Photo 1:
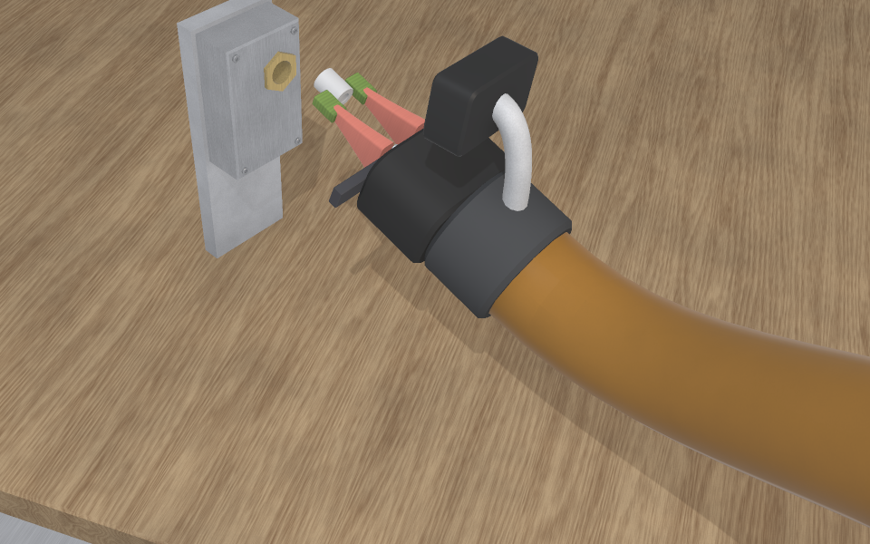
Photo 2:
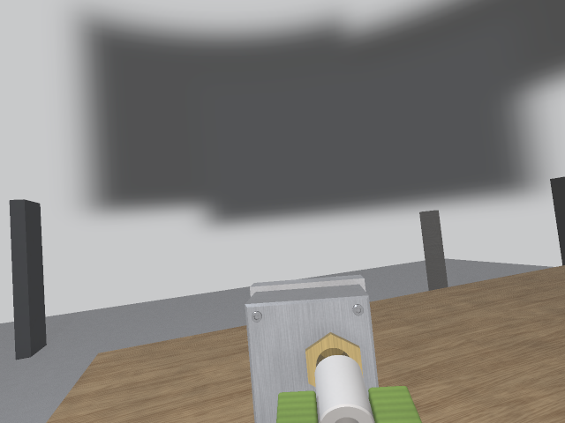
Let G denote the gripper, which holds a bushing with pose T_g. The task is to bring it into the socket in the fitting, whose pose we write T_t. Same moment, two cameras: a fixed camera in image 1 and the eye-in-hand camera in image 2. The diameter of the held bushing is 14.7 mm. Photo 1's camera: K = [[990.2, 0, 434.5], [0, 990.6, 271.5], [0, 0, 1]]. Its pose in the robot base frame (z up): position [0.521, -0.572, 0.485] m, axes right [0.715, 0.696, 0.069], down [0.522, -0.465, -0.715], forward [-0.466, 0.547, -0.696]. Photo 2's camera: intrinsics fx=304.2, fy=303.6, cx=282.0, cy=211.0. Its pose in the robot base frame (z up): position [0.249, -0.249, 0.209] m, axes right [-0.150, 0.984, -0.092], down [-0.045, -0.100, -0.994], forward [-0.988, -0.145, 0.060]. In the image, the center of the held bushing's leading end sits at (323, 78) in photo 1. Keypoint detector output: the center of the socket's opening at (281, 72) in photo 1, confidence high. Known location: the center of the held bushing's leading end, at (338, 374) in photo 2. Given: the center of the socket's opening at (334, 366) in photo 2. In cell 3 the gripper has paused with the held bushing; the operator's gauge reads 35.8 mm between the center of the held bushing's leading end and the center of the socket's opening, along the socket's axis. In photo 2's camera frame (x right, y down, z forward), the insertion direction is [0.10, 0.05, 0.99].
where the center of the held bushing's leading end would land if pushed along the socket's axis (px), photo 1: (281, 53)
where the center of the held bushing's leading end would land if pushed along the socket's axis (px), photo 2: (330, 334)
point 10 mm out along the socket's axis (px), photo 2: (336, 377)
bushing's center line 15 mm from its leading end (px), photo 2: (345, 417)
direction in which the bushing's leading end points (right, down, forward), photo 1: [-0.70, -0.69, 0.18]
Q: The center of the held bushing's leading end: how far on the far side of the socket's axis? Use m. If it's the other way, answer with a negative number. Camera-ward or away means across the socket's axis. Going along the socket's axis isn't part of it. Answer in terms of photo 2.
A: -0.0133
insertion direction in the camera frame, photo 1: [-0.75, -0.50, 0.43]
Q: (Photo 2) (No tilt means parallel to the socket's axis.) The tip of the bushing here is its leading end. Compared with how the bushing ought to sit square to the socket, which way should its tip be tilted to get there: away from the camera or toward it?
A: Away from the camera
